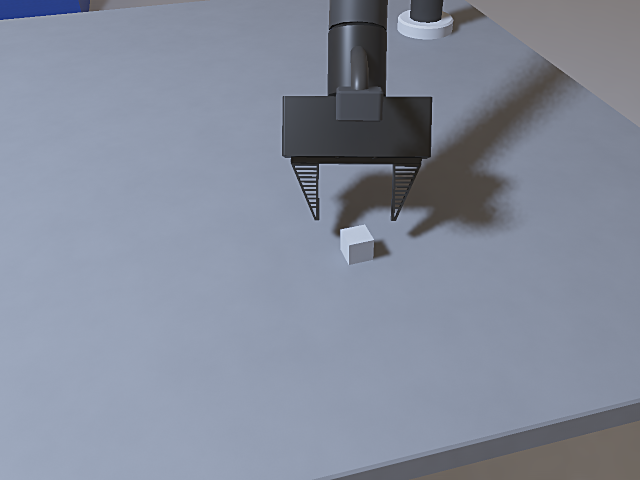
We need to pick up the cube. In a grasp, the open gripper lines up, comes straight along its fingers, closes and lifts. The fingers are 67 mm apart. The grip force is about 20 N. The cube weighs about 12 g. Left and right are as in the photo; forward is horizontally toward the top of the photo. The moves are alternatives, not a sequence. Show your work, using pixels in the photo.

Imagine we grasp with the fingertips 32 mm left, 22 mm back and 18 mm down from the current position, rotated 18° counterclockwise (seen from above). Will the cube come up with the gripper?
Open fingertips: (285, 257) and (355, 244)
Their height above the table: 7 mm
Way in: a finger hits the cube at (355, 226).
Answer: No

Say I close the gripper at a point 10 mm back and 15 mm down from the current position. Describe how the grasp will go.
Open fingertips: (318, 239) and (390, 240)
Their height above the table: 10 mm
Way in: clear.
The fingers overlap it by 14 mm from their tips.
Width at the pads: 25 mm
Once gripped, the pads press on it about 10° from head-on.
Weight: about 12 g
Center of mass: (356, 244)
The pads can hold that.
Answer: It's held firmly, and lifts cleanly.

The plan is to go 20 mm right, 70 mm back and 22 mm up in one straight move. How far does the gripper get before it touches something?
Path of the gripper's tip: (355, 220) to (383, 251)
Height above the table: 25 mm to 46 mm
Nothing is in the way.
Answer: All the way
